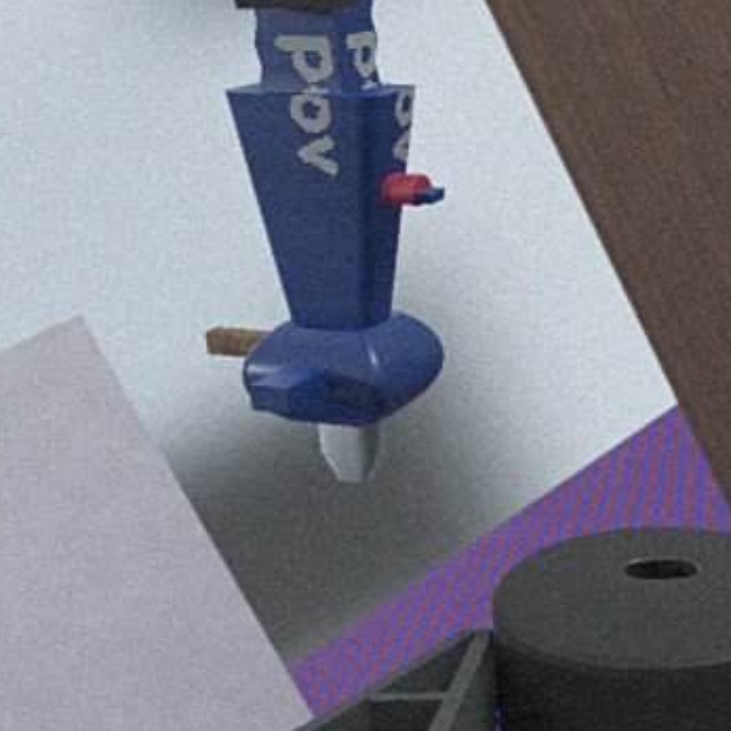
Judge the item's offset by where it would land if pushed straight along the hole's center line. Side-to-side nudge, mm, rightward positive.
33.6 mm

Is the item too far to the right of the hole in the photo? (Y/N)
N

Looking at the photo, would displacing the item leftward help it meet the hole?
No

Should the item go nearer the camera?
Yes

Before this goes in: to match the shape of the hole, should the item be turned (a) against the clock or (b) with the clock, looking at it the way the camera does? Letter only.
a

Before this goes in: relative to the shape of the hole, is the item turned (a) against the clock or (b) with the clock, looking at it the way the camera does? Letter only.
b

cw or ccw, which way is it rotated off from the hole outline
cw
